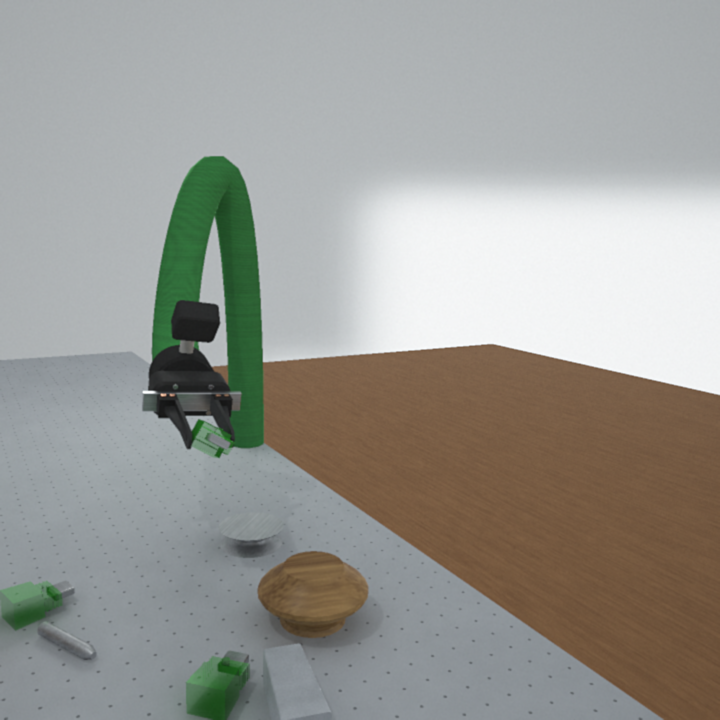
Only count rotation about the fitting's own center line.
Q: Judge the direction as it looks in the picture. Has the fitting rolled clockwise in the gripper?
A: Yes
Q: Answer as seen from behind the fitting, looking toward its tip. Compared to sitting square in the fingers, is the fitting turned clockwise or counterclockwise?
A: Counterclockwise
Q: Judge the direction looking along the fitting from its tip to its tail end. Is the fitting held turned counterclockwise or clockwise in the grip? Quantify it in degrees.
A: Clockwise, 29°
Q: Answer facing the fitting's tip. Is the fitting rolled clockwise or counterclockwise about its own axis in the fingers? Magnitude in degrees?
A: Clockwise, 29°
